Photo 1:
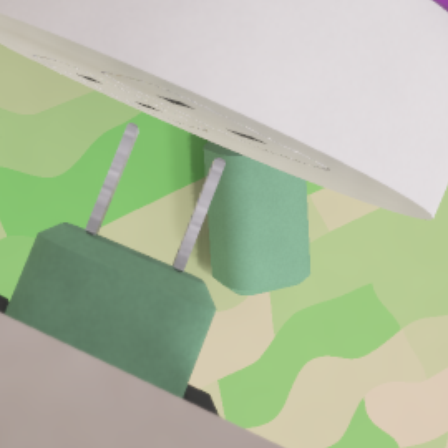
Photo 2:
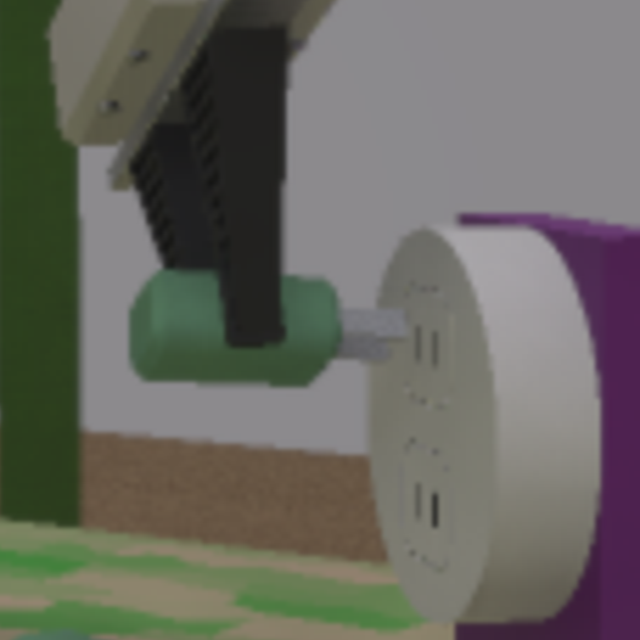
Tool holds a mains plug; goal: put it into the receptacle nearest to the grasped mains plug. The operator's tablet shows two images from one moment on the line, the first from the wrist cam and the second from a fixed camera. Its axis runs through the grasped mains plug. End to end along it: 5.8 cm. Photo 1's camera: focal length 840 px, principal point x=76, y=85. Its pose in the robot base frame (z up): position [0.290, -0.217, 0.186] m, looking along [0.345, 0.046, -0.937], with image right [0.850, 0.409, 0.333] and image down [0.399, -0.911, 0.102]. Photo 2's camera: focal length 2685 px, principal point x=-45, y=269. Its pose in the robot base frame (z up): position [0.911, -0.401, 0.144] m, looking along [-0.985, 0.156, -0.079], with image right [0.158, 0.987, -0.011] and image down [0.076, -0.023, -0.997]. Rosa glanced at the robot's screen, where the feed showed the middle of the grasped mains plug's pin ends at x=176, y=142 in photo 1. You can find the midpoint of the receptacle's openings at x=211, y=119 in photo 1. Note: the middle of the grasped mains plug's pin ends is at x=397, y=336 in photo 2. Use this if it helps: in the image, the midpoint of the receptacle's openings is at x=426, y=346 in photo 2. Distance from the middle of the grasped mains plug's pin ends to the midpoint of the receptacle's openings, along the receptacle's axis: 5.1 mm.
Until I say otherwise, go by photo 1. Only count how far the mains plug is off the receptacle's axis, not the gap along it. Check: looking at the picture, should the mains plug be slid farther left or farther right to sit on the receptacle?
Farther right
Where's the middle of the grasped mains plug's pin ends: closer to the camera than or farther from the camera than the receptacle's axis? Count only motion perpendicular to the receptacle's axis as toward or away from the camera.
closer
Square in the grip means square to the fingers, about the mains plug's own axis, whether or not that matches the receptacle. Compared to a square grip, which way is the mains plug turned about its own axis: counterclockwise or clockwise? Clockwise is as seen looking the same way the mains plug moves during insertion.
counterclockwise
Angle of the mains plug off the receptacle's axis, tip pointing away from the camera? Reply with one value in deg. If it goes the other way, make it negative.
+3
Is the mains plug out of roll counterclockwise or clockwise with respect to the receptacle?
counterclockwise
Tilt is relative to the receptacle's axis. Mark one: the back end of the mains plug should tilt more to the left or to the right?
left
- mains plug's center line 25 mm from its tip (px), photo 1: x=109, y=312
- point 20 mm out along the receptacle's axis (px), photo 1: x=155, y=247
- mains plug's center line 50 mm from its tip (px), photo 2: x=176, y=326
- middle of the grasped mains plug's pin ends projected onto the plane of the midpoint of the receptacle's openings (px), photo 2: x=419, y=335
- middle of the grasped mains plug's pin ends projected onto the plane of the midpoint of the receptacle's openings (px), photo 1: x=191, y=108
